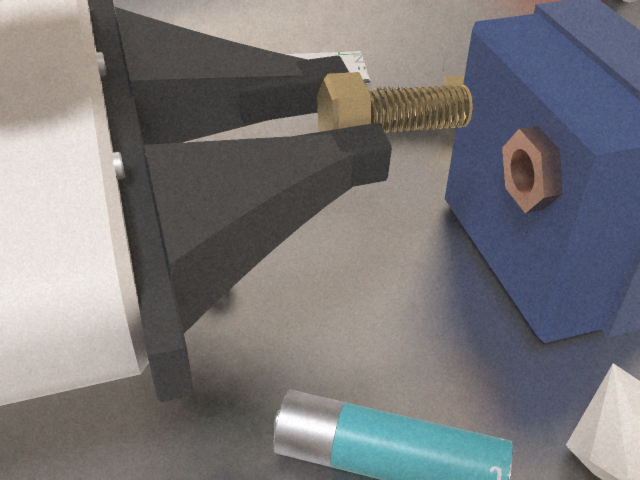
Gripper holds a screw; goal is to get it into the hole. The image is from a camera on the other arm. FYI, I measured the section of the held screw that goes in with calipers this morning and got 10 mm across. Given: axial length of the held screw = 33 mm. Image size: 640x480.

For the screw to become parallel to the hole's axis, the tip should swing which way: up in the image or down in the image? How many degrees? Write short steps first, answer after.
Tip at (464, 105)
30 mm back along its center line: (339, 114)
If it were straight, that would be at (341, 125)
The difference has a component of 10.8 px up in the image
At about 4.55 px/mm, that's 10.8 / 4.55 = 2.4 mm
Its back end leans asin(2.4 / 30) = 5° that way, so its tip points down in the image
=> 5° up

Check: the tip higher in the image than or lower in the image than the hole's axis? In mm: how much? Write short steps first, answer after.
Tip at (464, 105), hole at (522, 171)
Gap along the axis ≈ 11.3 mm
Pushed straight in, it lands at (508, 98)
Its miss has a component of 74.2 px up in the image
Scale that way ≈ 4.28 px/mm
Offset = 74.2 / 4.28 = 17.3 mm
=> 17.3 mm higher

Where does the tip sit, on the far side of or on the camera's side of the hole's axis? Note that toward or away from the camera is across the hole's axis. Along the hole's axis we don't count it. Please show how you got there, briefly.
Tip at (464, 105), hole at (522, 171)
Gap along the axis ≈ 11.3 mm
Pushed straight in, it lands at (508, 98)
Its miss has a component of 3.3 px away from the camera
Scale that way ≈ 2.14 px/mm
Offset = 3.3 / 2.14 = 1.5 mm
=> Far side
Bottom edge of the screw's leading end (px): (465, 126)
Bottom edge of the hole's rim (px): (525, 194)
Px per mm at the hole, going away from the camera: 2.2
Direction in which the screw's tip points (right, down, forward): [0.97, -0.11, 0.22]
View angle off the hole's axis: 61°
